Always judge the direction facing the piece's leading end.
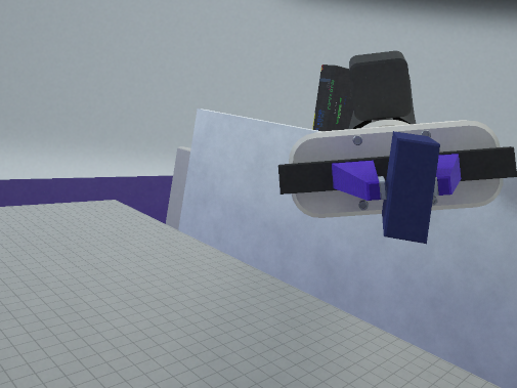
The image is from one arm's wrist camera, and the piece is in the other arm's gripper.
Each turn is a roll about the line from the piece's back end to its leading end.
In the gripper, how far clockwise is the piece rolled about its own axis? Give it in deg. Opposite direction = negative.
13.0
